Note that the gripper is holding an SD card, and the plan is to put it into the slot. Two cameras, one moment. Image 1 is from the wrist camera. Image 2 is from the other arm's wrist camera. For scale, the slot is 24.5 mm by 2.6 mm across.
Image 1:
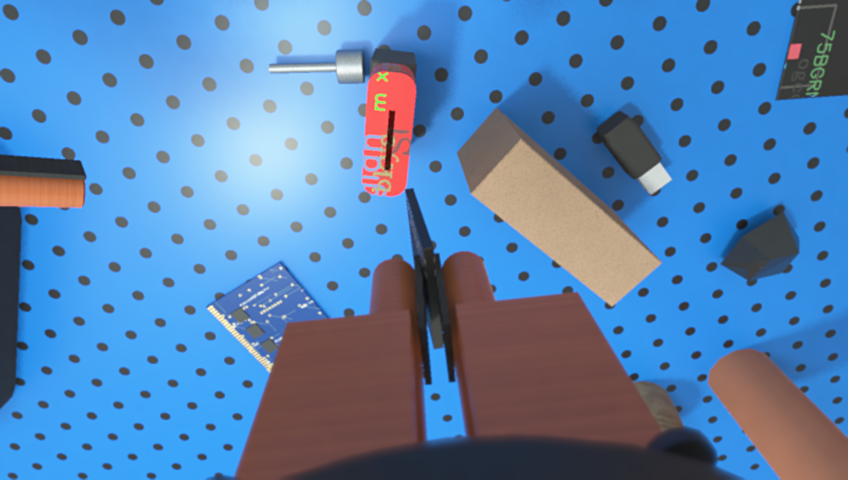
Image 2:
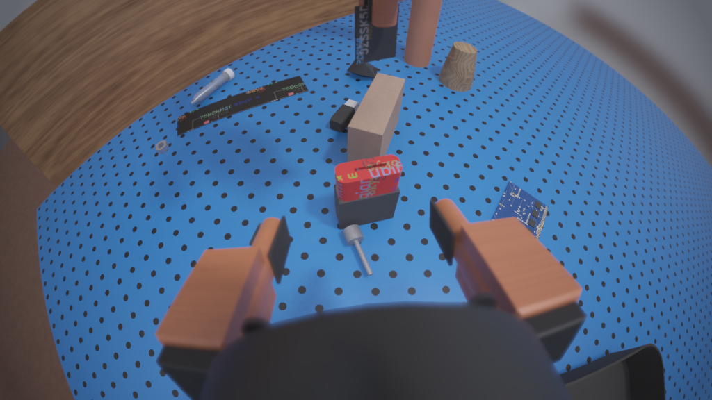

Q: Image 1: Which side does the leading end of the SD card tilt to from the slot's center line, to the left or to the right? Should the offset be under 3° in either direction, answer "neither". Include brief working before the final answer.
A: Leading end at x=414, y=232
30 mm back along its center line: x=432, y=296
If it were straight, that would be at x=417, y=296
The difference has a component of 14.8 px to the right
At about 4.97 px/mm, that's 14.8 / 4.97 = 3.0 mm
Its back end leans asin(3.0 / 30) = 6° that way, so its leading end points to the left
Answer: Left
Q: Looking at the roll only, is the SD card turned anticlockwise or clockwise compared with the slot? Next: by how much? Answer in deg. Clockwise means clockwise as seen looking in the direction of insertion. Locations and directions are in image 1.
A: Anticlockwise, 12°
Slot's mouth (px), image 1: x=389, y=141
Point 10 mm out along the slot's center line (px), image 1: x=389, y=148
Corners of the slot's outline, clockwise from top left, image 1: x=388, y=110, x=395, y=110, x=390, y=170, x=384, y=170
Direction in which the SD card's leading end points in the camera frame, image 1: [-0.14, -0.44, 0.89]
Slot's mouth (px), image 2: x=370, y=166
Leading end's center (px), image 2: x=375, y=59
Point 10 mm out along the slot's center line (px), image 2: x=371, y=158
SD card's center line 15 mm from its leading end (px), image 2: x=376, y=34
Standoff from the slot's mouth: 84.7 mm
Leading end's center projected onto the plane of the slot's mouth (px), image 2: x=367, y=159
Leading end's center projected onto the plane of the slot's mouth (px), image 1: x=408, y=142
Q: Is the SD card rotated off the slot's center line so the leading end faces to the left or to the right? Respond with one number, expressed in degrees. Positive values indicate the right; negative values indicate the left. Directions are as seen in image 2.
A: 2
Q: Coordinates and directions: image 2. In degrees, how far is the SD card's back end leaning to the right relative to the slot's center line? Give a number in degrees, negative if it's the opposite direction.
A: -2
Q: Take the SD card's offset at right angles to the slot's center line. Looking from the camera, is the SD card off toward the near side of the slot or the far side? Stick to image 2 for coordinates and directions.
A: Far side
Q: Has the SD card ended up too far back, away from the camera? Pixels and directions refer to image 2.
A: Yes
